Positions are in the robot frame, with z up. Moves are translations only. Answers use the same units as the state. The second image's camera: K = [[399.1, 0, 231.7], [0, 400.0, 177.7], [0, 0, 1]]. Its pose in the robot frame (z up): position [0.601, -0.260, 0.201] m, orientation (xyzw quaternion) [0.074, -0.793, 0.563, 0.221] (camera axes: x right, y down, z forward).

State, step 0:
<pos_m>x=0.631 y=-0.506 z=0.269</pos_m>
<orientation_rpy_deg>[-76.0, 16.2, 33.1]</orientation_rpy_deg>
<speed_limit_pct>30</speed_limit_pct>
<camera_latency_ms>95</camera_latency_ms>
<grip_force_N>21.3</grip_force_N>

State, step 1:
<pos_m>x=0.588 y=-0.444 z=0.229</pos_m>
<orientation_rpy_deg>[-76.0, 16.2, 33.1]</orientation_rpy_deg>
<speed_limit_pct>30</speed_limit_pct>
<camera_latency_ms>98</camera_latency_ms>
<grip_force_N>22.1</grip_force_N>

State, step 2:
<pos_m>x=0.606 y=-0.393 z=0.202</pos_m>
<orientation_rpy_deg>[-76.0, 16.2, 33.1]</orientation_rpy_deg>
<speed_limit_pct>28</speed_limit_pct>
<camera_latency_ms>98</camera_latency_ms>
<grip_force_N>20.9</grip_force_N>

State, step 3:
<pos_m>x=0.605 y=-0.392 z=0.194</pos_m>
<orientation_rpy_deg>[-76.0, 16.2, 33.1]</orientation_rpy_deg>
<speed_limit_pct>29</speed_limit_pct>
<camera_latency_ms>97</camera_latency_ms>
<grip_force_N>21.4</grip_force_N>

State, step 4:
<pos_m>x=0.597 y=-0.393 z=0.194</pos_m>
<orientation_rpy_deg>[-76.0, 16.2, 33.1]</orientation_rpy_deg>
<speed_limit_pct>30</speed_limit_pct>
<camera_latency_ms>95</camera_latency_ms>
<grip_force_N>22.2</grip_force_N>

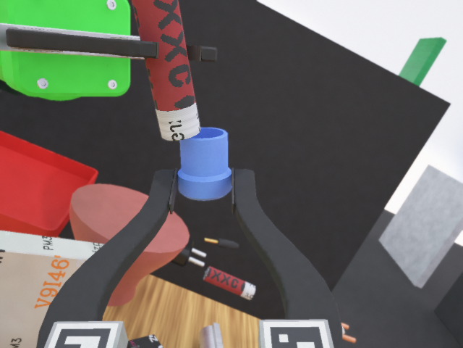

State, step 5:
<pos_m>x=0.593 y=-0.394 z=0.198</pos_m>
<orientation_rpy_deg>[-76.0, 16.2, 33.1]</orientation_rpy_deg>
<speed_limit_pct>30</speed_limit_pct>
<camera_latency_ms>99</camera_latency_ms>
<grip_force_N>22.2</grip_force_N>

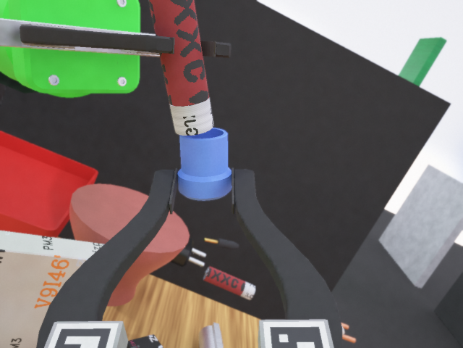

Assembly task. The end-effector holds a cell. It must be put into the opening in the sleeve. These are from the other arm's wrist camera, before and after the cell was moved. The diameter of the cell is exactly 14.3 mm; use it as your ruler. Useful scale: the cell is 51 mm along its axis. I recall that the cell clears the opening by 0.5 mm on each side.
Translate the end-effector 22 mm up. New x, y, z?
x=0.593 y=-0.394 z=0.220
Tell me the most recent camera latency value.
99 ms
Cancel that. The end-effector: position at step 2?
x=0.606 y=-0.393 z=0.202
